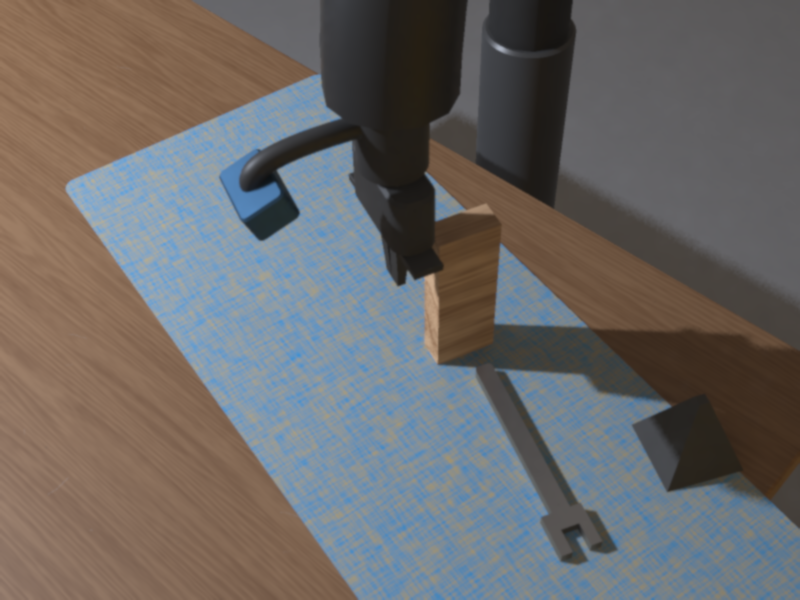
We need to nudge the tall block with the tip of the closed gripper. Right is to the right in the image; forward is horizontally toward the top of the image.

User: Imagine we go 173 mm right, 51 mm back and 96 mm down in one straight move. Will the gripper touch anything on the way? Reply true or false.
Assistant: true
